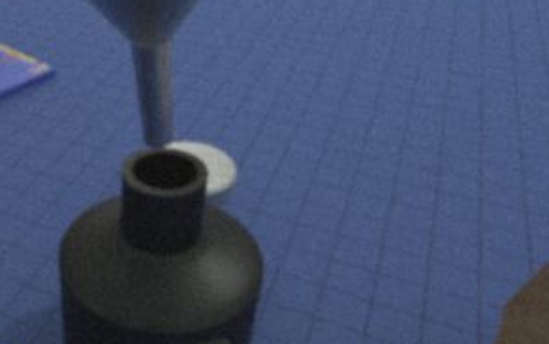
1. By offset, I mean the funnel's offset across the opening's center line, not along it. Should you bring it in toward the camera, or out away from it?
Out away from it
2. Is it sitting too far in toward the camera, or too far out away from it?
Too far in toward the camera
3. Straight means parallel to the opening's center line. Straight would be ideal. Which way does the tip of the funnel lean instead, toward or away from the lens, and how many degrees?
Away from the lens, 5°
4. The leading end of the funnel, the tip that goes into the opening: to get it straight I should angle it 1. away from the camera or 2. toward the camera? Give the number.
2
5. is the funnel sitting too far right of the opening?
no
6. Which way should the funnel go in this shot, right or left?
It should go right.
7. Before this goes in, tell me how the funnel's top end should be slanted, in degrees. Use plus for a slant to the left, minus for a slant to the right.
-6°
